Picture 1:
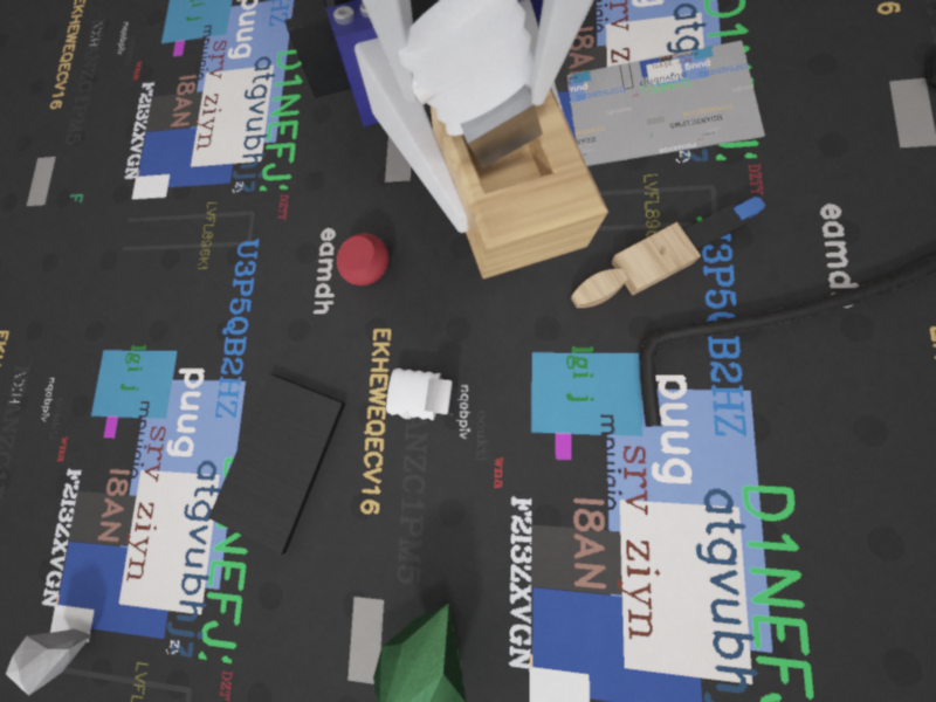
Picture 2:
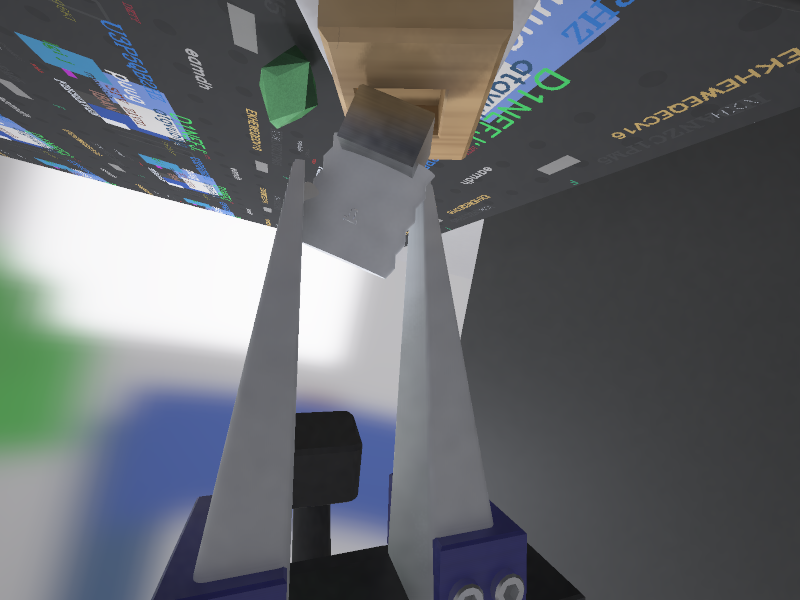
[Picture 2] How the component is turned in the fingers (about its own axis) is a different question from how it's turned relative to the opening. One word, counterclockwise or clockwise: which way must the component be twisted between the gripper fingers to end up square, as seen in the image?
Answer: clockwise
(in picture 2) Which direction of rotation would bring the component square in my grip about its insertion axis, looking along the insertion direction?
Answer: Clockwise
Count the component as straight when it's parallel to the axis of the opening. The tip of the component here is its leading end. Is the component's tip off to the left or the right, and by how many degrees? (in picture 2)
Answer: The right, 22°
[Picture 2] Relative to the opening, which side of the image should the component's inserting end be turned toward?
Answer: Left
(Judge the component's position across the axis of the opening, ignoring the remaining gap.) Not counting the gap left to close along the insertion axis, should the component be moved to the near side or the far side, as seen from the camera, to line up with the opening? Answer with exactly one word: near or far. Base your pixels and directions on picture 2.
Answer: far
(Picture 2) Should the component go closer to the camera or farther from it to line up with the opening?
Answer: Farther
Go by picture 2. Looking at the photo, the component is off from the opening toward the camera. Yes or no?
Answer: Yes
